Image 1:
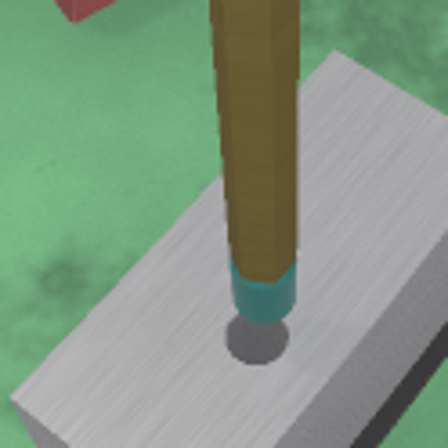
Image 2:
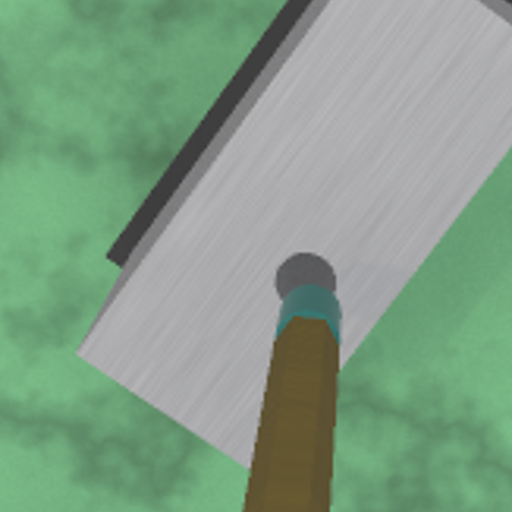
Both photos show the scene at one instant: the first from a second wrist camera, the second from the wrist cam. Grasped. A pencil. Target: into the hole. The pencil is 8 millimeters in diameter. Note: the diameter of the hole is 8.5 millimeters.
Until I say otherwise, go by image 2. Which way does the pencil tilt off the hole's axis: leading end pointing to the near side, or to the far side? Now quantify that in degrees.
0 degrees
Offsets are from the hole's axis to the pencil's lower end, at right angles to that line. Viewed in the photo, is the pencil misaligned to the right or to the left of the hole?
Right
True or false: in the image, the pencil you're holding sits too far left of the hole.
False
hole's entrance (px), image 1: (256, 336)
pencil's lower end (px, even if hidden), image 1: (264, 298)
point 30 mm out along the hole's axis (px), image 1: (251, 233)
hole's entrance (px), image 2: (305, 282)
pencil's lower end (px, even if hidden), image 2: (311, 311)
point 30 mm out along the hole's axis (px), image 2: (294, 363)
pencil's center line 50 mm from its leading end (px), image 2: (289, 489)
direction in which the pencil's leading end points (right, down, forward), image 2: [0.00, -0.22, 0.97]
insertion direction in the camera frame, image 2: [0.00, -0.22, 0.97]
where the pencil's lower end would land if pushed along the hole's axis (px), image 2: (314, 281)
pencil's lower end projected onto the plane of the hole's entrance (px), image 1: (266, 336)
